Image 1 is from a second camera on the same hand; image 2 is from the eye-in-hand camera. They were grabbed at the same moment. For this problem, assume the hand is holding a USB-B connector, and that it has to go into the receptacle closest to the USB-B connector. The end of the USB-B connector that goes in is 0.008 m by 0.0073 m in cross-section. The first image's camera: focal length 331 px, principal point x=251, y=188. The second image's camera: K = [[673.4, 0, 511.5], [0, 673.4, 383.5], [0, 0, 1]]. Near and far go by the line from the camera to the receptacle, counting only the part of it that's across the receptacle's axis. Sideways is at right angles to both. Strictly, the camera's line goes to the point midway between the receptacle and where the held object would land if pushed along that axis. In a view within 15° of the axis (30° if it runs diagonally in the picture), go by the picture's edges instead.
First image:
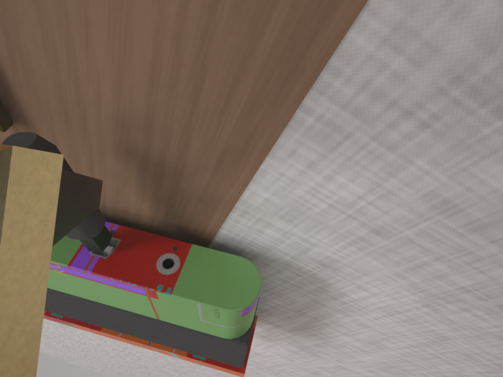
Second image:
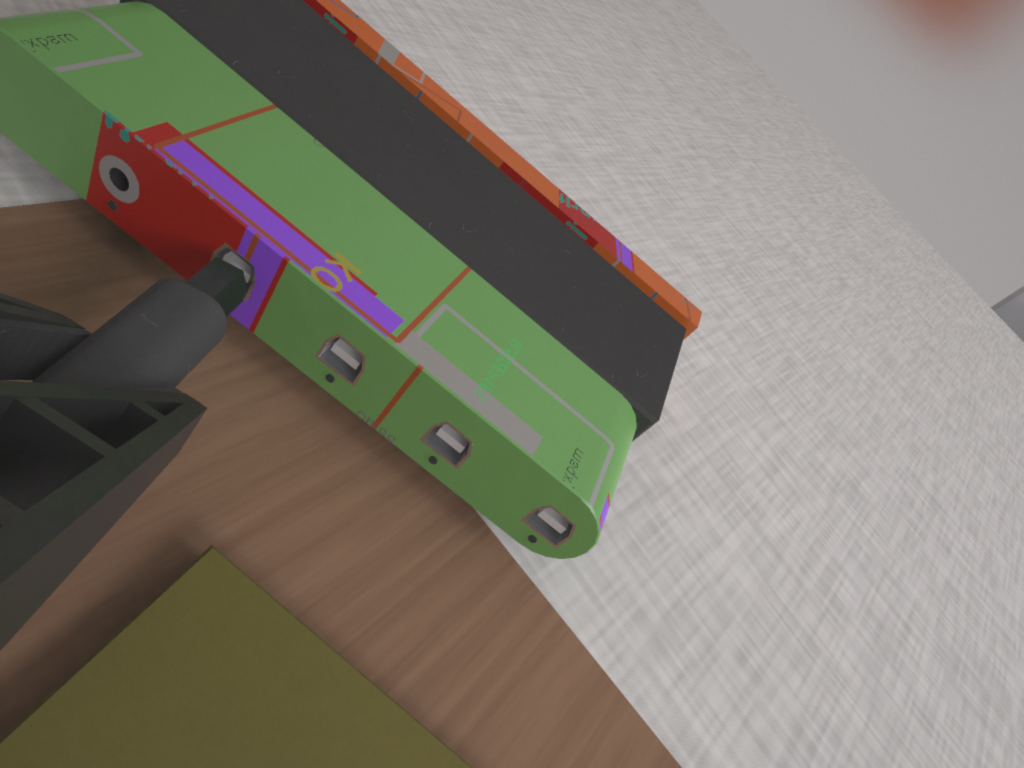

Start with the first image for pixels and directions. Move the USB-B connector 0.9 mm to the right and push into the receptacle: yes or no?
No. Tilt the USB-B connector's tail end 5° to the right and 6° nearer to the camera, pivoting on its leading end. Turn it 8° clockwise, as seen from its tail end. Then make that move, and push it straight in.
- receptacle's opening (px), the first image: x=104, y=246
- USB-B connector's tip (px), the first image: x=99, y=243
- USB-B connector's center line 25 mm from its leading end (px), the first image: x=69, y=205
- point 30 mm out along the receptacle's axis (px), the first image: x=79, y=202
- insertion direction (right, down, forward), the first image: [-0.08, 0.63, 0.78]
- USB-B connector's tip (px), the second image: x=227, y=277
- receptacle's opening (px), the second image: x=233, y=270
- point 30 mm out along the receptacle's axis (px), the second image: x=111, y=344
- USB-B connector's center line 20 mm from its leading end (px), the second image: x=164, y=334
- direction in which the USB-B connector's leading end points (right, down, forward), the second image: [0.22, -0.61, 0.76]
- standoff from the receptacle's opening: 2.8 mm
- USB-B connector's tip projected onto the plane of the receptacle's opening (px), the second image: x=237, y=271
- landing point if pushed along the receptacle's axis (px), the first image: x=101, y=247

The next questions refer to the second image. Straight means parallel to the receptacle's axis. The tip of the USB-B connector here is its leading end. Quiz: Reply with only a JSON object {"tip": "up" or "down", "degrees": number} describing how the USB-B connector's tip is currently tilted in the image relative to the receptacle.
{"tip": "up", "degrees": 8}

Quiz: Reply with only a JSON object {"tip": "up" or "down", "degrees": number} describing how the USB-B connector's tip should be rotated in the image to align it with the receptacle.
{"tip": "down", "degrees": 8}
